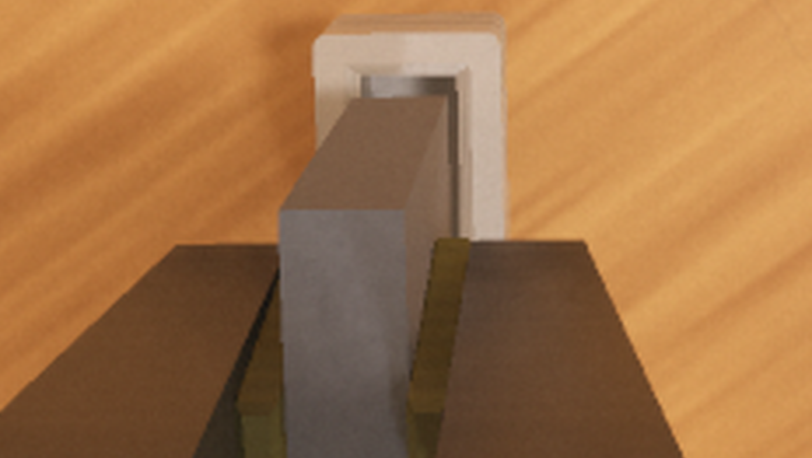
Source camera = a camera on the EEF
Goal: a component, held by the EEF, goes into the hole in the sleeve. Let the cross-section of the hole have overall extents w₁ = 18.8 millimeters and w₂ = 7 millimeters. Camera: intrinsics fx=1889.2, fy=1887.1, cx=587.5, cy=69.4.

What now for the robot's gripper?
It's lined up and straight, so guide it straight in.

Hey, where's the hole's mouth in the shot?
(410, 205)

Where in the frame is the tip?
(403, 227)

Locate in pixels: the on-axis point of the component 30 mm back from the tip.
(352, 364)

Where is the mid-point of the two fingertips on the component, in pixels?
(383, 272)

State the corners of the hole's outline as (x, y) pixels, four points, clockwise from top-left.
(358, 77), (456, 76), (462, 330), (366, 331)

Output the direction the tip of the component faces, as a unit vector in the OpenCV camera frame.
[-0.01, -0.16, 0.99]

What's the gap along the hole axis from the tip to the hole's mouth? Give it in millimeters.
Hard to tell when looking along the axis: roughly 0 to 10 mm. A look from the side would settle it.

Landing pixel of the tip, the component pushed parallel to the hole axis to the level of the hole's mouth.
(410, 207)

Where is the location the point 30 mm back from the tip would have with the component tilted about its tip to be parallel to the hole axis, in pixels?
(353, 366)

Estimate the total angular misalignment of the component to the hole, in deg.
0 deg
